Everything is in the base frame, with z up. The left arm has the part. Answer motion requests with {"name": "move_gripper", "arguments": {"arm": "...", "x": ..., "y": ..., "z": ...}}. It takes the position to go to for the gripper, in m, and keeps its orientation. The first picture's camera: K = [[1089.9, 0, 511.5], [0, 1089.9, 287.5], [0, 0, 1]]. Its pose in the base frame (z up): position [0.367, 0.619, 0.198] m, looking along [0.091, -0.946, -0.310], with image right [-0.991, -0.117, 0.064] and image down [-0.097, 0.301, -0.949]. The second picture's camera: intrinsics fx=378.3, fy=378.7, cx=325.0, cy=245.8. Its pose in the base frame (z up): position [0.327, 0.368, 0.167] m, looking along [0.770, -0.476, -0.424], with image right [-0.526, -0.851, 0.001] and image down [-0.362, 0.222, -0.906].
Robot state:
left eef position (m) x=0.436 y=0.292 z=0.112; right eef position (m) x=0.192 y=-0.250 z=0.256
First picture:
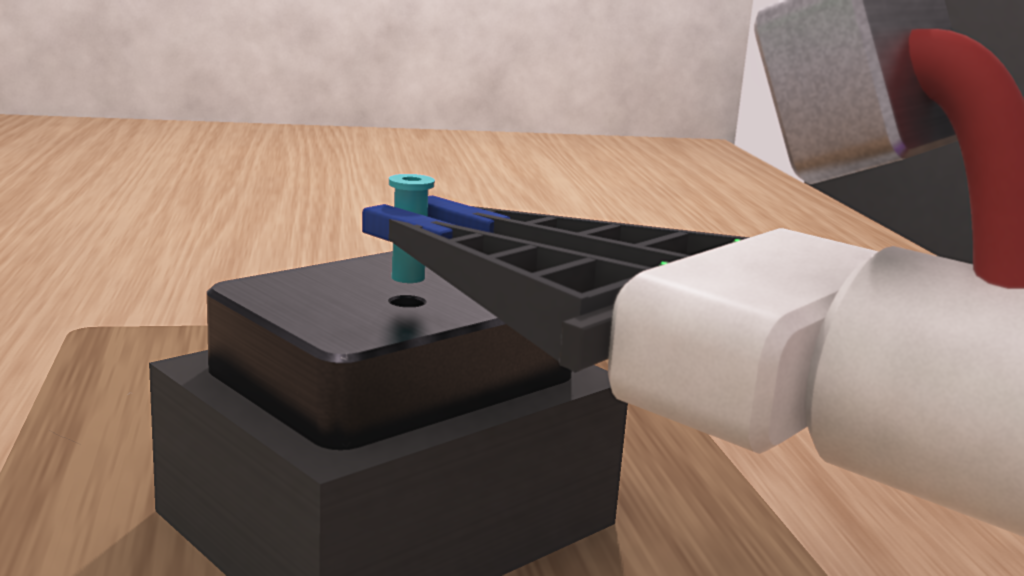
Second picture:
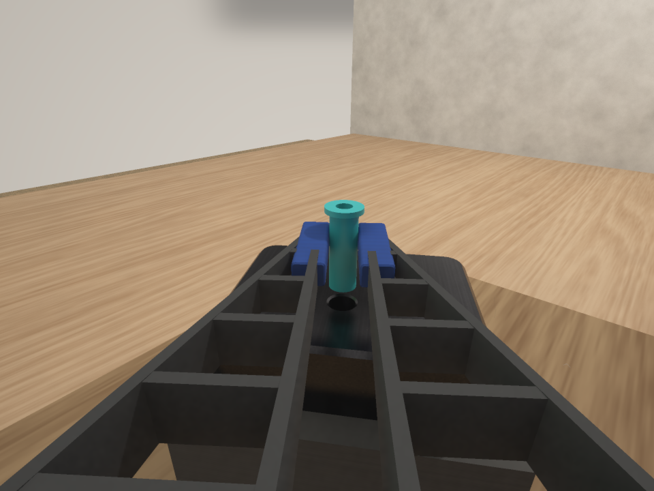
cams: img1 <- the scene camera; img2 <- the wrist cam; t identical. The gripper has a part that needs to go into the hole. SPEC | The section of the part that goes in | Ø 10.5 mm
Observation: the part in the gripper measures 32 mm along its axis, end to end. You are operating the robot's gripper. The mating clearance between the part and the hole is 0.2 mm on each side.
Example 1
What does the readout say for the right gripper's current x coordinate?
0.192 m
